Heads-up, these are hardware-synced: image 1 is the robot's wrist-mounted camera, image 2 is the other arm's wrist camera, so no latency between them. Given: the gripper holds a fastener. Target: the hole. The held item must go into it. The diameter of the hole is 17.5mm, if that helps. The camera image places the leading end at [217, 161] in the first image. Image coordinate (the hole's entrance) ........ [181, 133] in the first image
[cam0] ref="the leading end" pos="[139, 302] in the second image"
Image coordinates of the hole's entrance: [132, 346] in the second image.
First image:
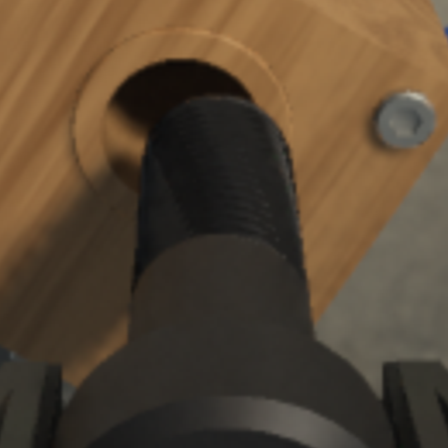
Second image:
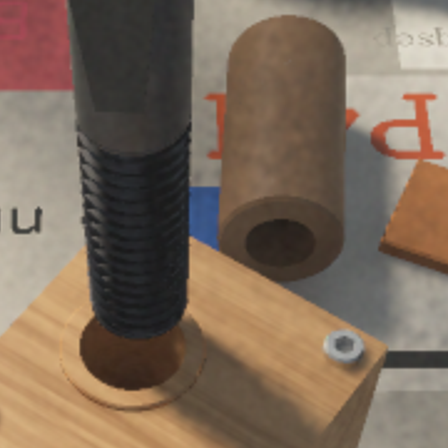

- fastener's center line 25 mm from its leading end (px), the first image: [219, 249]

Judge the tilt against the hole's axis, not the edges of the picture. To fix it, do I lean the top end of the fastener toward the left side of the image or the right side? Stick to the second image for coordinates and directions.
Right side

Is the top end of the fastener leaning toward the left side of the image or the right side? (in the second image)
Left side
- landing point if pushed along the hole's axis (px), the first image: [216, 139]
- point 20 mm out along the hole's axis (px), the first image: [181, 203]
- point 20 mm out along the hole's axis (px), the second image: [134, 265]
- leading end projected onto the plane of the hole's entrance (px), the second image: [138, 328]
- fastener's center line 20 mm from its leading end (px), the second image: [136, 216]

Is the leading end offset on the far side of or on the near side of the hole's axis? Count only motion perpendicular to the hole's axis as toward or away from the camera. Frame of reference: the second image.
far side

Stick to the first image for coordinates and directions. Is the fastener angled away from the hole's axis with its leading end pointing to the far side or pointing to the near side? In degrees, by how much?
2 degrees to the far side
